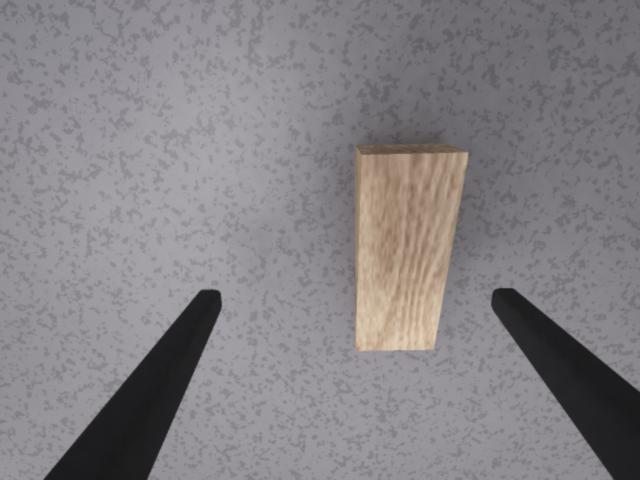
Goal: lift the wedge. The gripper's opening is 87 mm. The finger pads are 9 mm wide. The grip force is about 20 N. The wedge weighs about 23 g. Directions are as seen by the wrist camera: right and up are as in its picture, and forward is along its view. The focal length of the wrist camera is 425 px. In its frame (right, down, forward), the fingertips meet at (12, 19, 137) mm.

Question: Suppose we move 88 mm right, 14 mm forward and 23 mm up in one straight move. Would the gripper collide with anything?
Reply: Yes

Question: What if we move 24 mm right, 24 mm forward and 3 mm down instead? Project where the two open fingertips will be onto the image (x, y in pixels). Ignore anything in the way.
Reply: (299, 300) and (529, 299)
